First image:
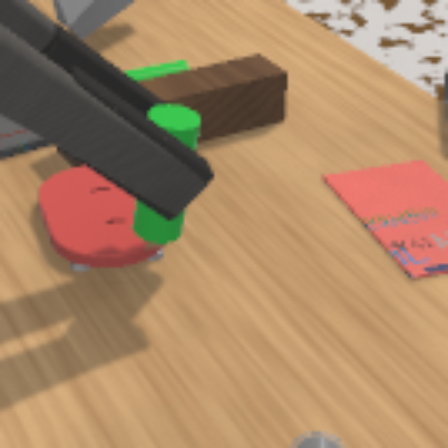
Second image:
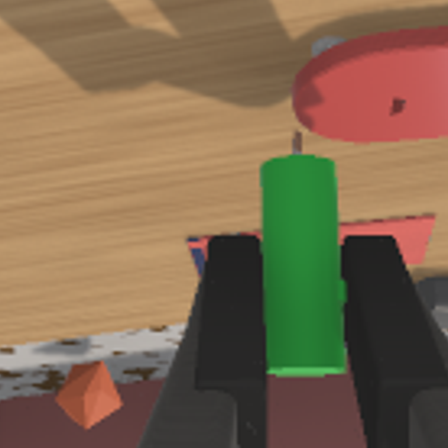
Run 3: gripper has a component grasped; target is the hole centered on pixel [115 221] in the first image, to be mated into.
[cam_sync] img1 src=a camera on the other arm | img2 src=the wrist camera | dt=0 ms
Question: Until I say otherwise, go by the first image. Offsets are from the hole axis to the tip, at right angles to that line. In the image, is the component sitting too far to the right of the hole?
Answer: Yes

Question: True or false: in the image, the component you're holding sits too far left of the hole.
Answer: False

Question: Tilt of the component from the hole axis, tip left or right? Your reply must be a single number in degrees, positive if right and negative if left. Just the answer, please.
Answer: -8

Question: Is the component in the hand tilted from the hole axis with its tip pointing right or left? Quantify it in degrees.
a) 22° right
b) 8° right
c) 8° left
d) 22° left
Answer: c

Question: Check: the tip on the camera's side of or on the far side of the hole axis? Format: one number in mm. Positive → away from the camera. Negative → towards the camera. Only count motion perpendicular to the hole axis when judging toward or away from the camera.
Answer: -13.1

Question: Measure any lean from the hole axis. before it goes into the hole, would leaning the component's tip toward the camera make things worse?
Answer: no

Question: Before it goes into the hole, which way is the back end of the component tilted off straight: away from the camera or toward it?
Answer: The back end is tilted 3° toward the camera.

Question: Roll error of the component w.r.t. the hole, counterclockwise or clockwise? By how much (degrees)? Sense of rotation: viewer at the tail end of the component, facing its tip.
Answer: Hard to tell from this view: somewhere between 18° clockwise and 19° counterclockwise. I'd look again from closer, or from another side.
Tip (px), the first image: (154, 246)
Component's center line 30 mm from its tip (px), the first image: (171, 135)
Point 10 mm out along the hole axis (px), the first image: (114, 185)
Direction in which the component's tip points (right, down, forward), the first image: [-0.09, 0.81, 0.58]
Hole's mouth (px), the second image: (398, 106)
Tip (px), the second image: (297, 135)
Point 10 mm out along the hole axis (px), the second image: (409, 168)
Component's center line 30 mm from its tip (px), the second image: (303, 337)
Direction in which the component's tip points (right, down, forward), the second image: [-0.01, -0.92, 0.40]
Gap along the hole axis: 0.5 mm
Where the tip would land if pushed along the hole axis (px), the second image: (296, 132)
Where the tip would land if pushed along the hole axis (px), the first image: (154, 248)

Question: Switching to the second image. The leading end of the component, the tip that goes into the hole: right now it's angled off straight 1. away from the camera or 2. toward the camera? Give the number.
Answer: 2

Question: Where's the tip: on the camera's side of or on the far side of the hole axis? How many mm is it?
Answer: Far side, 4.2 mm

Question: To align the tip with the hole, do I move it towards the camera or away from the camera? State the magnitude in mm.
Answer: Towards, 4.2 mm
